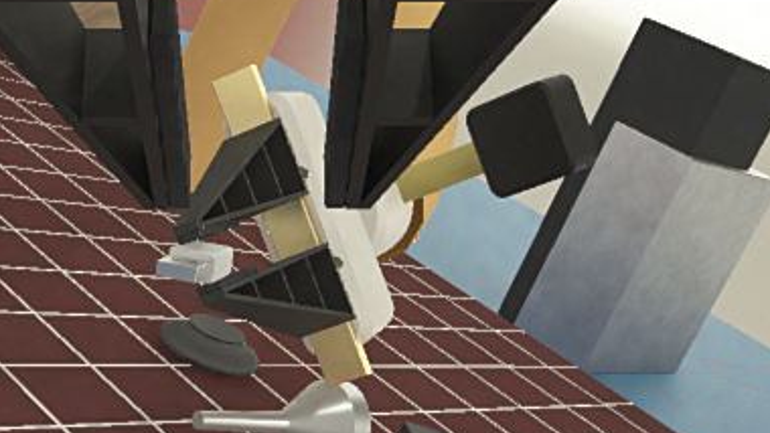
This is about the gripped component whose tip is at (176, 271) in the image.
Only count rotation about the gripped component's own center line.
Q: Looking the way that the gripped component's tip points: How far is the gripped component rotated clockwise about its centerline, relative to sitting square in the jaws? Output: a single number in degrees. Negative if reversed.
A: -30
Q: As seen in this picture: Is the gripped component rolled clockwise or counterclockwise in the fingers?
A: Clockwise
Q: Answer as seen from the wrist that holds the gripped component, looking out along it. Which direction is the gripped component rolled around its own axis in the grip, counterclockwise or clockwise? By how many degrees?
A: Counterclockwise, 30°
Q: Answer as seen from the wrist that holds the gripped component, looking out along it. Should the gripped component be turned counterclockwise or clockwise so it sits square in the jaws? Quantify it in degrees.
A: Clockwise, 30°
